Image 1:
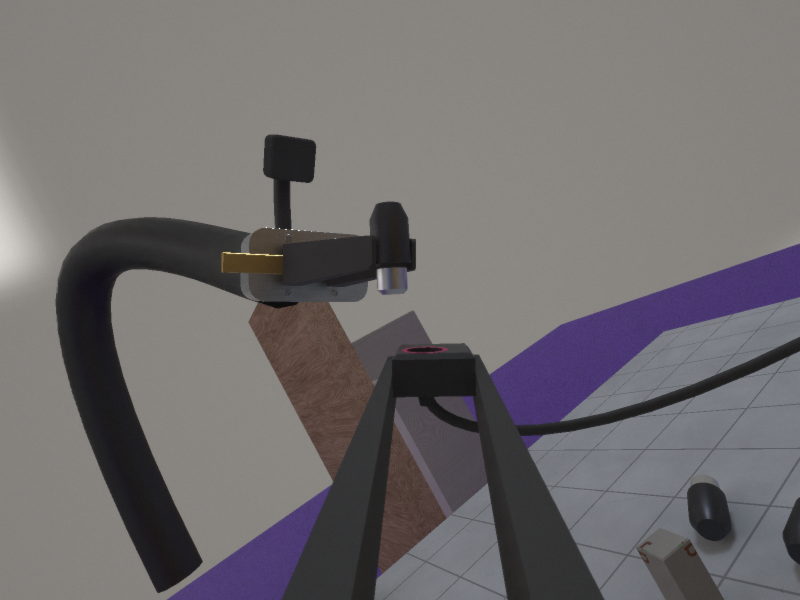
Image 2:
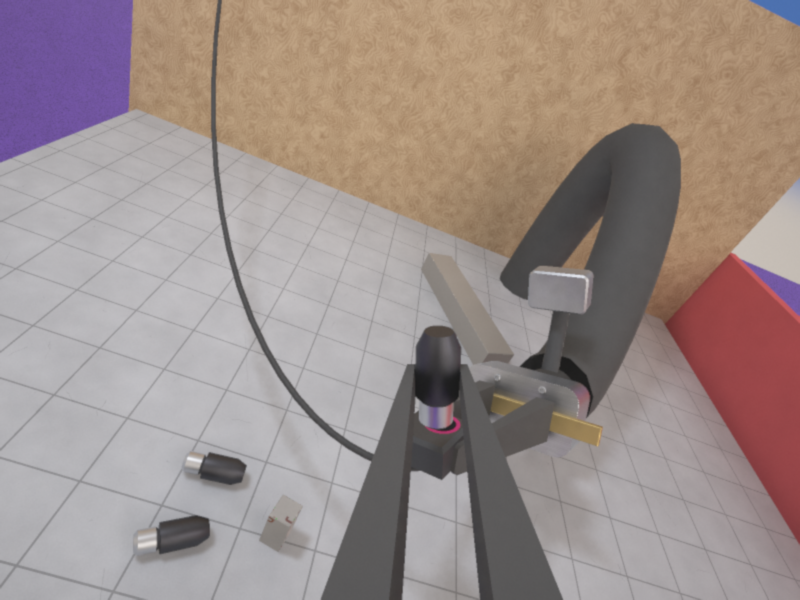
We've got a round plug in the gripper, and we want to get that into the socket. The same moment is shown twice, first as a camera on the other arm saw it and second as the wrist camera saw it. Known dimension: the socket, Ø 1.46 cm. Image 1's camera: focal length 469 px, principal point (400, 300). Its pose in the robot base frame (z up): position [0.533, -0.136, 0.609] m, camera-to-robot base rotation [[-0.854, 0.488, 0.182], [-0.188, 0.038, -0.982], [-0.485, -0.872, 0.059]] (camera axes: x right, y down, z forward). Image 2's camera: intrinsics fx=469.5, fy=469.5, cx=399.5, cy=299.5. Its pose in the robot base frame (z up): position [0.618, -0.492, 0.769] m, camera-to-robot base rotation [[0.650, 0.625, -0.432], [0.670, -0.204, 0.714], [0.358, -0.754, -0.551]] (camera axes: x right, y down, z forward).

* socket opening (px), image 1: (424, 349)
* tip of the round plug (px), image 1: (392, 294)
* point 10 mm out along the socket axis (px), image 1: (424, 324)
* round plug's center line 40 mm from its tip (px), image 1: (388, 208)
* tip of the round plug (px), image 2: (435, 422)
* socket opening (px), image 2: (442, 423)
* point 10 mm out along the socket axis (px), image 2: (442, 406)
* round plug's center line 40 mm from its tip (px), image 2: (438, 336)
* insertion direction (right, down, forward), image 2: [-0.01, 0.96, 0.29]
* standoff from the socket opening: 22 mm
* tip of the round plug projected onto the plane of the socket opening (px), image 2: (433, 466)
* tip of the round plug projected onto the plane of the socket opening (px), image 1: (394, 340)

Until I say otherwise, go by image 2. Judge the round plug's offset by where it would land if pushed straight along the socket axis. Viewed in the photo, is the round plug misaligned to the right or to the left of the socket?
Left

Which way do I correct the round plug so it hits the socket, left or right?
right

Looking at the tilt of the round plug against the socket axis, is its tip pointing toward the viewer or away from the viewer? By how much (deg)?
away, 3°

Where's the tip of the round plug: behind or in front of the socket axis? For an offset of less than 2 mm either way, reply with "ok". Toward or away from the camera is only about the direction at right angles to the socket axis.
in front

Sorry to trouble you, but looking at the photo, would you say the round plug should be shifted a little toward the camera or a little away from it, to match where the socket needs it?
away

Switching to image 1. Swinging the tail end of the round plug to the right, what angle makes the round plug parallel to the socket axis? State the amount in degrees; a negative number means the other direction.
1
